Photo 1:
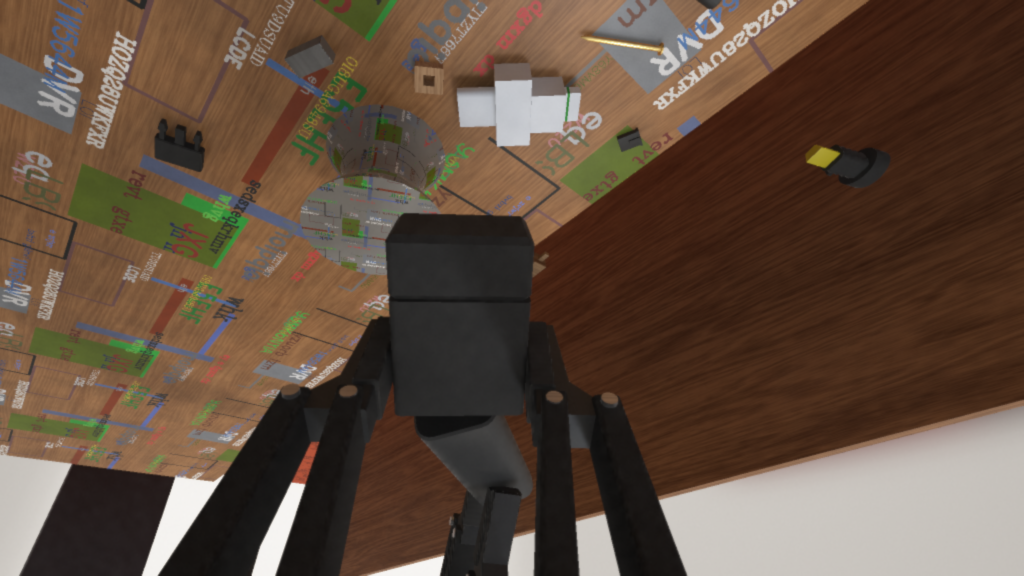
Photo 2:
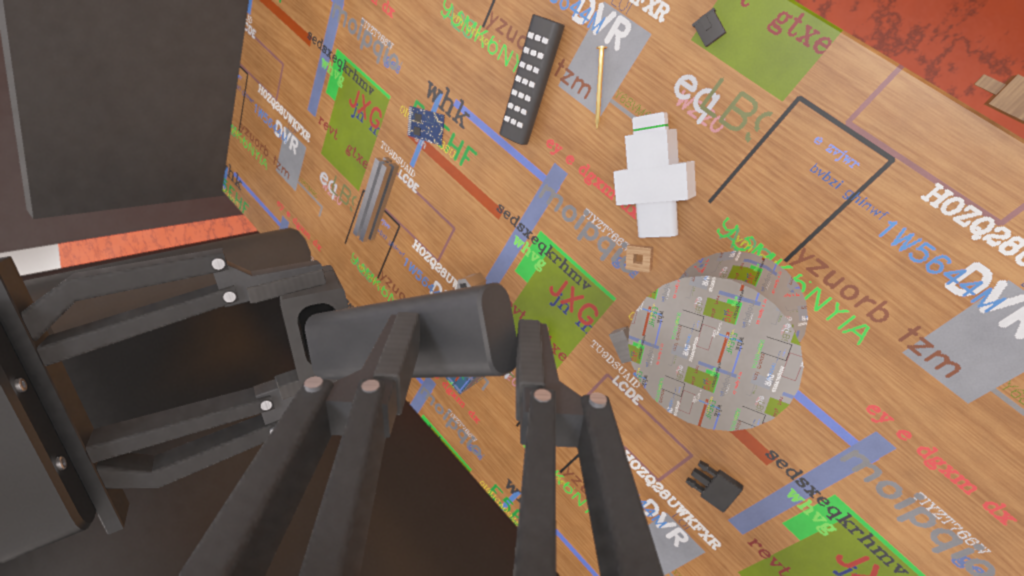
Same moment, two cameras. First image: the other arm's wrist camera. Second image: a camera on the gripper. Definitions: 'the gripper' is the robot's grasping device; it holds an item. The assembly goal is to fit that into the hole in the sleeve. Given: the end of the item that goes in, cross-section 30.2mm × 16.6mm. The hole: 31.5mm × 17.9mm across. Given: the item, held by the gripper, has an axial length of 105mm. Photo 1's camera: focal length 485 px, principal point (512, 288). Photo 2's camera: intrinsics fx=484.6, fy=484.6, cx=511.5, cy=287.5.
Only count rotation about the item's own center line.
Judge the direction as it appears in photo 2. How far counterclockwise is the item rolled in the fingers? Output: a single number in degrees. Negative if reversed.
+21
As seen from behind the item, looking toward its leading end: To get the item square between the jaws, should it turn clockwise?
Yes
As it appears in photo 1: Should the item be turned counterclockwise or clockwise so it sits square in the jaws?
Counterclockwise
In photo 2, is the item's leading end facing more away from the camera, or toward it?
Away
